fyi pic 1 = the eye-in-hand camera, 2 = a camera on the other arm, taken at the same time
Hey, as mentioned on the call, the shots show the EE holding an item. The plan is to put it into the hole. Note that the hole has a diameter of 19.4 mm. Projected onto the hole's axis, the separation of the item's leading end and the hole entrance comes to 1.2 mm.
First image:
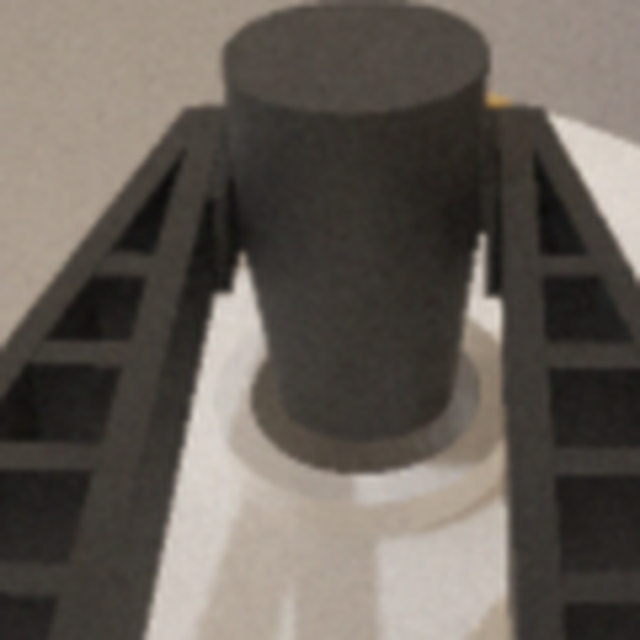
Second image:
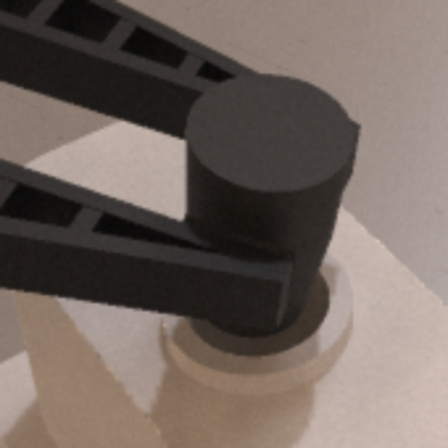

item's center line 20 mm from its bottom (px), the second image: (263, 191)
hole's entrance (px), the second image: (258, 300)
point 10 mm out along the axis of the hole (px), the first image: (359, 301)
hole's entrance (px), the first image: (365, 391)
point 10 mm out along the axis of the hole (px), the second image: (254, 248)
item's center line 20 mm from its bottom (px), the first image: (358, 177)
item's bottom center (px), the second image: (251, 293)

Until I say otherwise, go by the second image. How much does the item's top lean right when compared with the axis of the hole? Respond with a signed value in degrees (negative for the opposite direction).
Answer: +7

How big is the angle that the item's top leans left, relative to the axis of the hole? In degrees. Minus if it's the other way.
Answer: -7
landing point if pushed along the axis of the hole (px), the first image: (366, 398)

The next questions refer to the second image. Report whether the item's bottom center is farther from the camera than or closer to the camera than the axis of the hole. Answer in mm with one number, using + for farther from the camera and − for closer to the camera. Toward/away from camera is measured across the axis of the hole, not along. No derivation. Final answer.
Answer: 0
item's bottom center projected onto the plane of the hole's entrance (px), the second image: (251, 300)

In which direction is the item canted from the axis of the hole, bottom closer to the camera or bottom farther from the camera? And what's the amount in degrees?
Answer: 4 degrees farther

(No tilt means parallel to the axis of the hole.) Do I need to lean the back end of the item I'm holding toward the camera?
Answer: No.
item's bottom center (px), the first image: (366, 387)

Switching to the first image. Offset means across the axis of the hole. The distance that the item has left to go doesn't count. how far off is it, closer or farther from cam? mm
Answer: closer, 1 mm

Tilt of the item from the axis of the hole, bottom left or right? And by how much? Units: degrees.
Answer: 1 degree left
